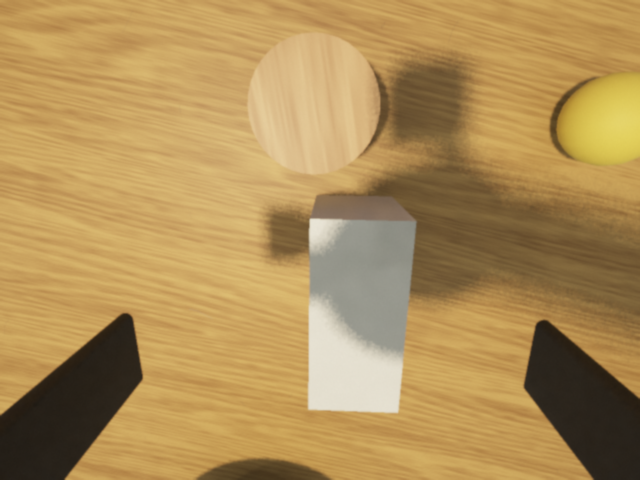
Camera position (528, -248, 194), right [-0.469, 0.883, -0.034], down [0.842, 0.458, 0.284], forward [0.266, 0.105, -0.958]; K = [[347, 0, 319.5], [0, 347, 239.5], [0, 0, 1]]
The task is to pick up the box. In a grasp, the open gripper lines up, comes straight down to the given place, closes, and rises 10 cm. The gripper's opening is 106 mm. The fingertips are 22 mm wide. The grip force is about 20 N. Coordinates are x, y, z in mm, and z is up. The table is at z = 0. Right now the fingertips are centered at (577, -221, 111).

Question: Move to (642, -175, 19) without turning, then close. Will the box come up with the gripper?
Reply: No.
